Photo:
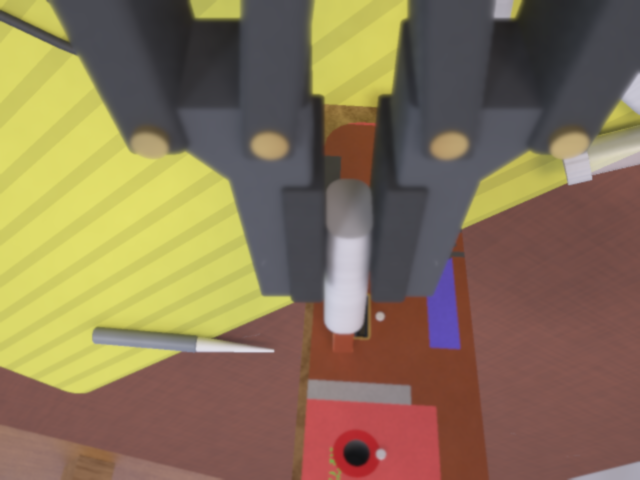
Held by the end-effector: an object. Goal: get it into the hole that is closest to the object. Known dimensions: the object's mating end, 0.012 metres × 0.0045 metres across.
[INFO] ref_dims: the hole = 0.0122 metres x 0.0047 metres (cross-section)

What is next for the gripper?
Tilt the object's back end 3° away from the viewer, pivoting on its leading end. Roll it 3° clockwise, as seen from its back end. Shift the object 3.5 mm to the right and 4.9 mm away from the viewer. Then guide it straight in.
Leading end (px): (342, 330)
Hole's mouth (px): (358, 315)
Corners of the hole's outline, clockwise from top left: (349, 293), (368, 294), (368, 338), (348, 336)
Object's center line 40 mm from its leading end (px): (347, 232)
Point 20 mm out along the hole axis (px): (366, 268)
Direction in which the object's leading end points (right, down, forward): [0.00, 0.56, 0.83]
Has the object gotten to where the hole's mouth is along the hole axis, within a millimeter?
Yes
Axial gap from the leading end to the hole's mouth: 0.5 mm
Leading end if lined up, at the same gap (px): (359, 314)
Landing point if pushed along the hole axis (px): (342, 331)
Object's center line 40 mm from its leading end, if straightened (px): (354, 224)
